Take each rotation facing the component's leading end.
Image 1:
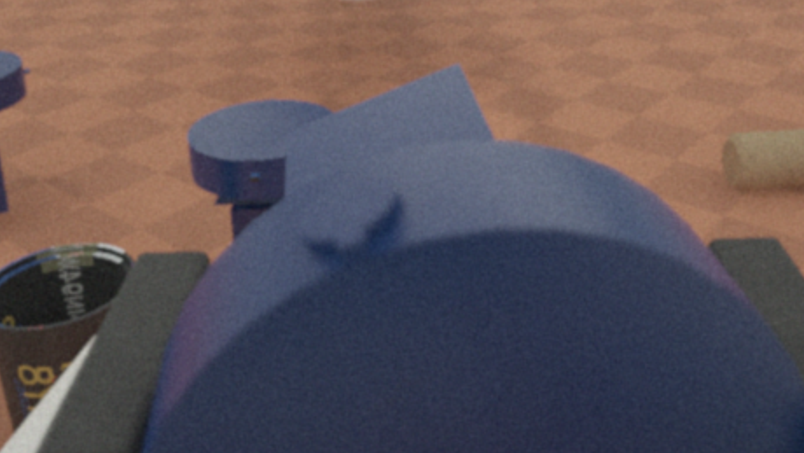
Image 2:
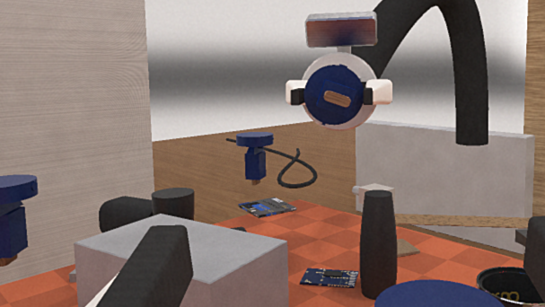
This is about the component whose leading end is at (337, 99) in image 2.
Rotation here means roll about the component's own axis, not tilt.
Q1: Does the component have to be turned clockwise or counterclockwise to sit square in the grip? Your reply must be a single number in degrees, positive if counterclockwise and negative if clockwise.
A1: 19
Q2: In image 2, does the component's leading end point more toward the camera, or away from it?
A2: Toward
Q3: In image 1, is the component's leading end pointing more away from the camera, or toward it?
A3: Away
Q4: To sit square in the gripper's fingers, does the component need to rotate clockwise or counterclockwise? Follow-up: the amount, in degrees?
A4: 19 degrees counterclockwise
